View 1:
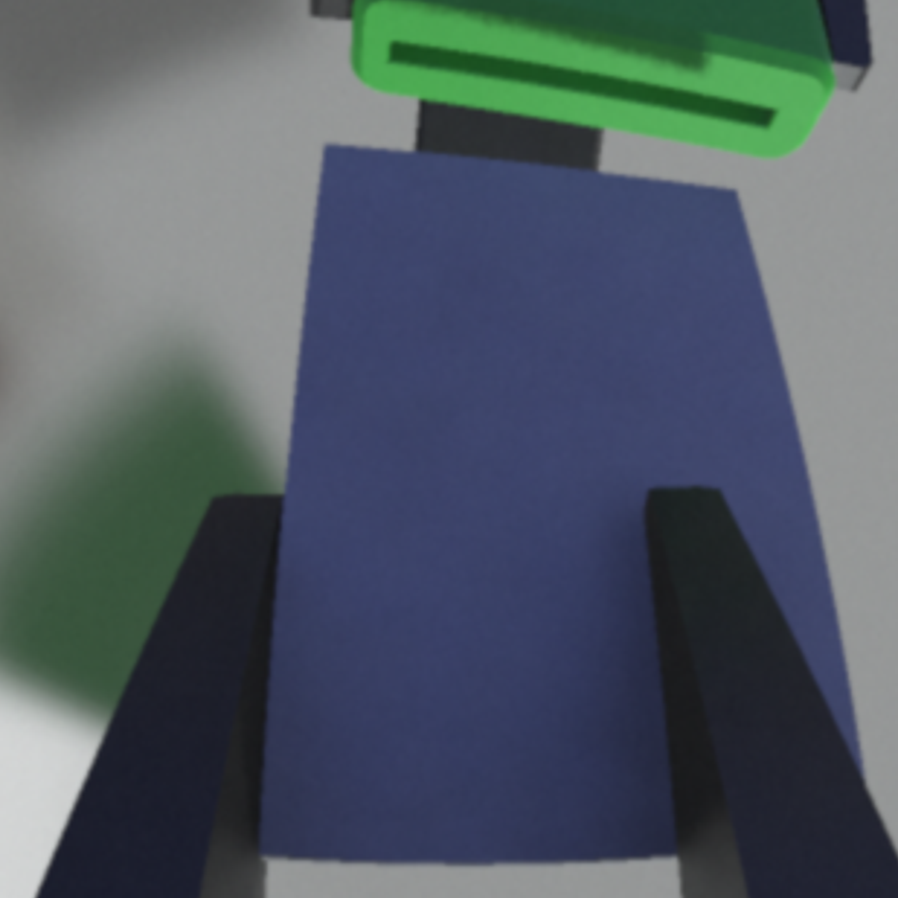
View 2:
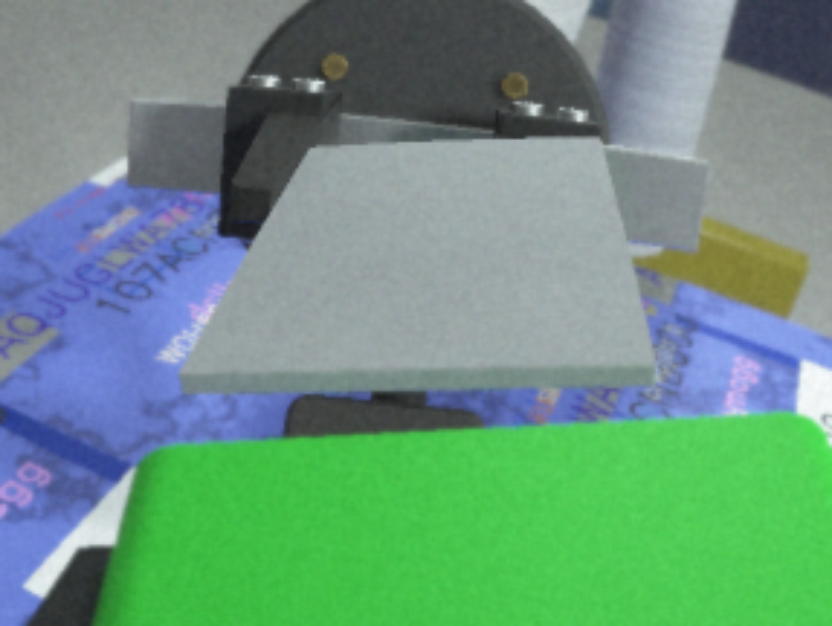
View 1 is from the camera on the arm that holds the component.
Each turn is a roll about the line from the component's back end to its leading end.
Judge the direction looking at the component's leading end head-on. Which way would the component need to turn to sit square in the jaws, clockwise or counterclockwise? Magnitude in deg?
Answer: 9° clockwise
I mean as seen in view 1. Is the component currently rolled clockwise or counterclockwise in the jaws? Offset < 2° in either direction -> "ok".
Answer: clockwise
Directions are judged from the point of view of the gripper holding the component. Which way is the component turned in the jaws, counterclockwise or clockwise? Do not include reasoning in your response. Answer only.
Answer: clockwise
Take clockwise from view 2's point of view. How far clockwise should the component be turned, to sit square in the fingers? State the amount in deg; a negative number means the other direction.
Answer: 9
